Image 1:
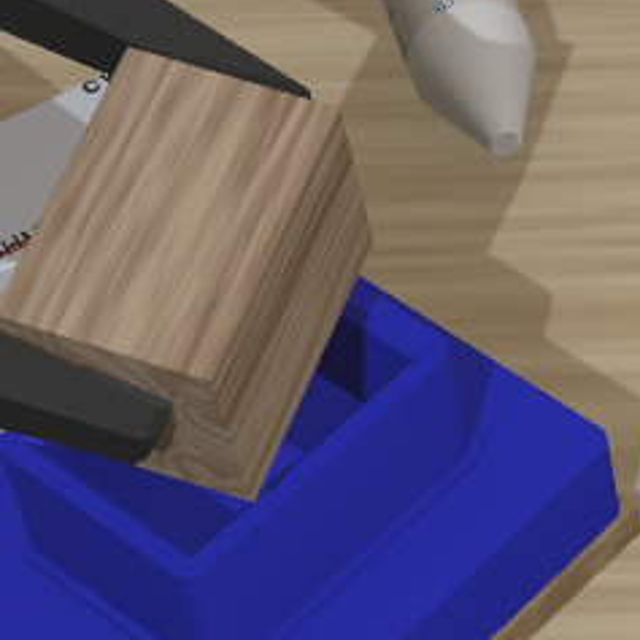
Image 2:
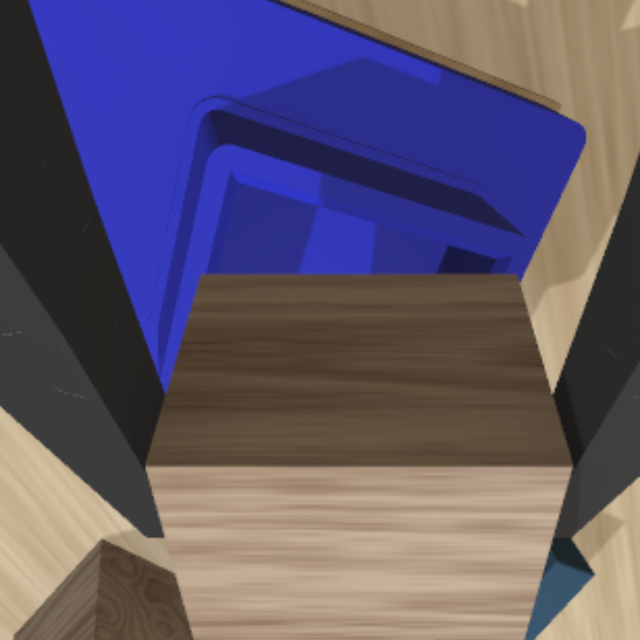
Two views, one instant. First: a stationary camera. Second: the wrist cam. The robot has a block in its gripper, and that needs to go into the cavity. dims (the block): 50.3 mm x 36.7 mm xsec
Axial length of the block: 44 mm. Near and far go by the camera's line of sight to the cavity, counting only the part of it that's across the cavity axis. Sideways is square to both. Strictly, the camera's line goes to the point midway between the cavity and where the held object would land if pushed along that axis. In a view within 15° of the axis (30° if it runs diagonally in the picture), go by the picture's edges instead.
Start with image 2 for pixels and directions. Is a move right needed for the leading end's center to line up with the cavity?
Yes
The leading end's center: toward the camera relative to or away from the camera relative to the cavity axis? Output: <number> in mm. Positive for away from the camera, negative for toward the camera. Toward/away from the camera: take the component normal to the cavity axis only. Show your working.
Image 2: leading end at (359, 368), cavity at (345, 321)
Image 1: leading end at (213, 337), cavity at (224, 394)
Let g be the gap along the axis, d the offset away from image 2's camera, and s the offset to the right in image 2
s ≈ -1.3 mm
In image 2 it looks 8.3 mm out along the axis: 0.46 g + 0.89 d + 0.01 s = 8.3
In image 1 it looks 9.4 mm out along the axis: 0.67 g - 0.21 d + 0.71 s = 9.4
Solving: g = 15.8 mm, d = 1.2 mm
Answer: 1.2
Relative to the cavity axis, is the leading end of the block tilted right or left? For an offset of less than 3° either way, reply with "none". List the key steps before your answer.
Leading end at (359, 368)
30 mm back along its center line: (359, 489)
If it were straight, that would be at (403, 467)
The difference has a component of 49.7 px left
At about 6.81 px/mm, that's 49.7 / 6.81 = 7.3 mm
Its back end leans asin(7.3 / 30) = 14° that way, so its leading end points right
Answer: Right
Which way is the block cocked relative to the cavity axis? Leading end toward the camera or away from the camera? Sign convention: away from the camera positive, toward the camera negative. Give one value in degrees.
-2
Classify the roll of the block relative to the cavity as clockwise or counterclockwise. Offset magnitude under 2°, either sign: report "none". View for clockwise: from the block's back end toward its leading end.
Counterclockwise
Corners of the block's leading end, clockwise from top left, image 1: (173, 180), (374, 240), (254, 503), (47, 438)
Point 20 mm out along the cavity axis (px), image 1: (203, 316)
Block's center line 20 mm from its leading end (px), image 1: (193, 281)
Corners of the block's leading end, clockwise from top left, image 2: (200, 273), (517, 273), (488, 446), (229, 446)
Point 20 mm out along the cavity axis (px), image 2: (368, 372)
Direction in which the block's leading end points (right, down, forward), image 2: [0.00, -0.71, 0.70]
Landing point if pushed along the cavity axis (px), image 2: (341, 329)
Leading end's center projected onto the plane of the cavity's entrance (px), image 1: (230, 399)
